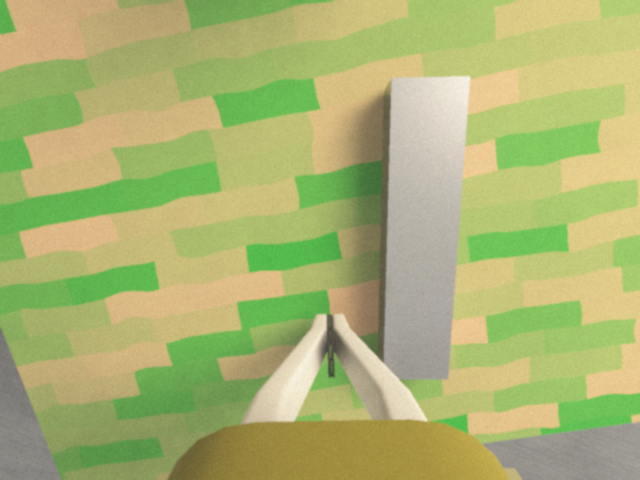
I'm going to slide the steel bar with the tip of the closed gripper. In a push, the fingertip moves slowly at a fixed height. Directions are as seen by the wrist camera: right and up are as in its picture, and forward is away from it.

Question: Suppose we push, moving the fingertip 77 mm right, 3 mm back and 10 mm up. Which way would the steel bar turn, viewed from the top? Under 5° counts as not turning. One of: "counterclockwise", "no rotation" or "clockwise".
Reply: counterclockwise

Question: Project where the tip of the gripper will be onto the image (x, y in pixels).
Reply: (467, 310)

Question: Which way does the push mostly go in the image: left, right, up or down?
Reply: right
